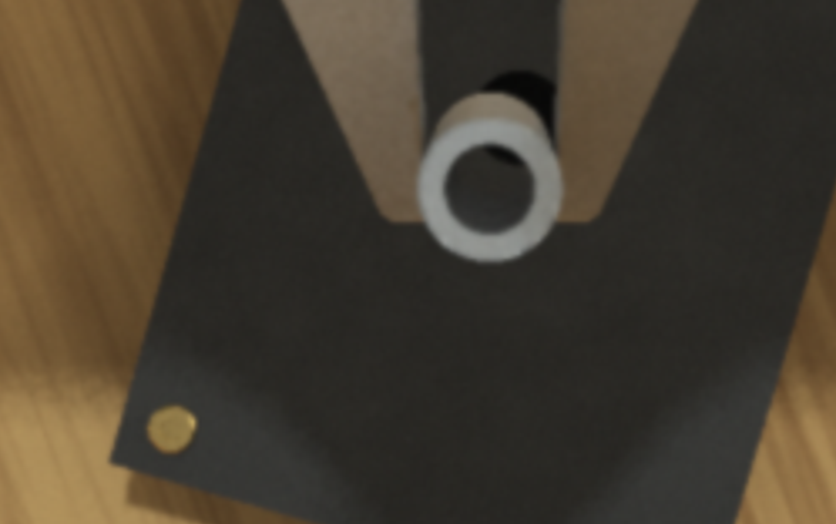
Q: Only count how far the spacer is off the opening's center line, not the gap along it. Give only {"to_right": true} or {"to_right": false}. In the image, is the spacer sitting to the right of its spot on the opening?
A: {"to_right": false}
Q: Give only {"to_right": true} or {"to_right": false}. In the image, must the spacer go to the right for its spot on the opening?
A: {"to_right": true}
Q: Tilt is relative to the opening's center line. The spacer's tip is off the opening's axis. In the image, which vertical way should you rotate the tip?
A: Down
